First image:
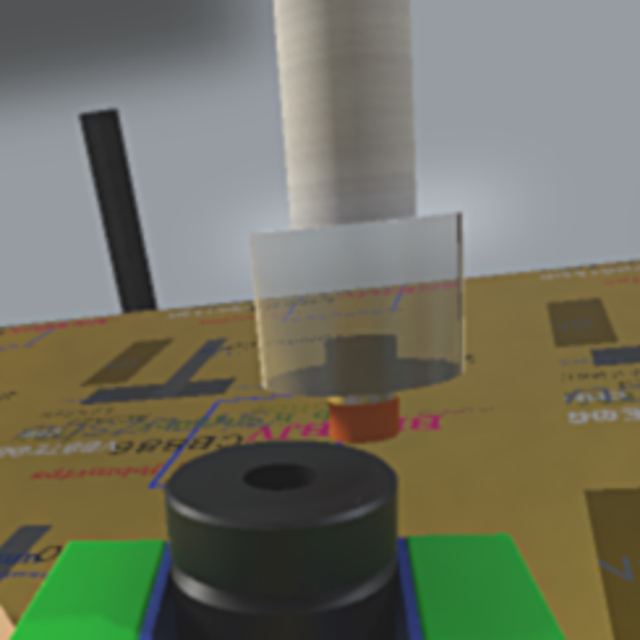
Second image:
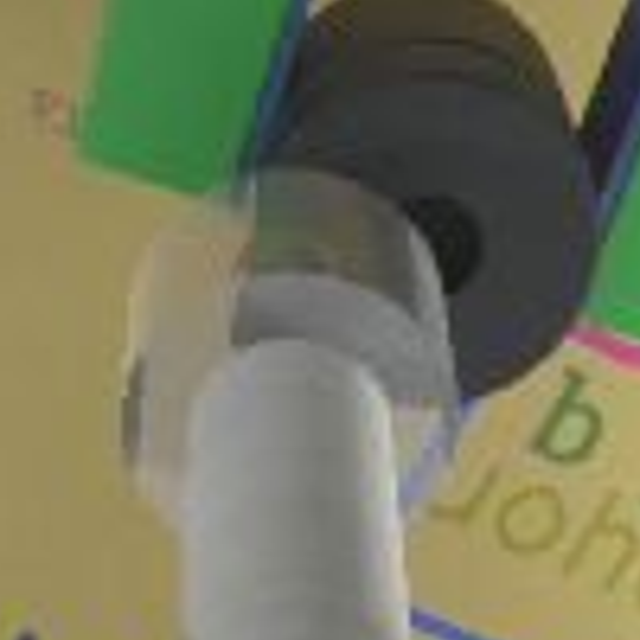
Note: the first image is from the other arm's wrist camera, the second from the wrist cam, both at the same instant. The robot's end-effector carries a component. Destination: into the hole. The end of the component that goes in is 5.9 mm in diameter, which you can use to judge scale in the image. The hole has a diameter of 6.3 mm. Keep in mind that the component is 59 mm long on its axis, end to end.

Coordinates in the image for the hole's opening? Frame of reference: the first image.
(280, 476)

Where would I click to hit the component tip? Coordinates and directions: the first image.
(365, 435)

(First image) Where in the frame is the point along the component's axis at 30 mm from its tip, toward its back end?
(343, 38)

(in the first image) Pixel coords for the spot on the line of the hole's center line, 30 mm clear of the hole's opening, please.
(264, 73)

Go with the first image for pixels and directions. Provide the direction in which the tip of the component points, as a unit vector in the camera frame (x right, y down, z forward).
[0.10, 0.93, 0.34]

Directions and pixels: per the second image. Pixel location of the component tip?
(286, 274)

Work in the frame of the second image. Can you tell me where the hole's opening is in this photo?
(426, 248)

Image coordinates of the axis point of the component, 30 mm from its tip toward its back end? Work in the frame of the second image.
(293, 573)

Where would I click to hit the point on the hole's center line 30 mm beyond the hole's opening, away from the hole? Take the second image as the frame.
(455, 477)

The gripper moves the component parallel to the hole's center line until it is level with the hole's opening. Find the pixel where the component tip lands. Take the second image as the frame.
(286, 259)

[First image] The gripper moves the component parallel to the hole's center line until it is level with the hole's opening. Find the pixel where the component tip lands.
(365, 461)

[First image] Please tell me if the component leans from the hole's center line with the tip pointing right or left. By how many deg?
Right, 3°

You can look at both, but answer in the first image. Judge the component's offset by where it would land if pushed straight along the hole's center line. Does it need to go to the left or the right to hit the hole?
left

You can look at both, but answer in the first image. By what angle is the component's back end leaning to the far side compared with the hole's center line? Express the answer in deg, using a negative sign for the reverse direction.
5

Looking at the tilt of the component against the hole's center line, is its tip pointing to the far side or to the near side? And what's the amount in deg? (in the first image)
Near side, 5°

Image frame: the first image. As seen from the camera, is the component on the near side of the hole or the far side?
far

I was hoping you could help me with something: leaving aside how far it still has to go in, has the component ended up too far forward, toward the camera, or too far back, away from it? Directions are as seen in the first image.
back
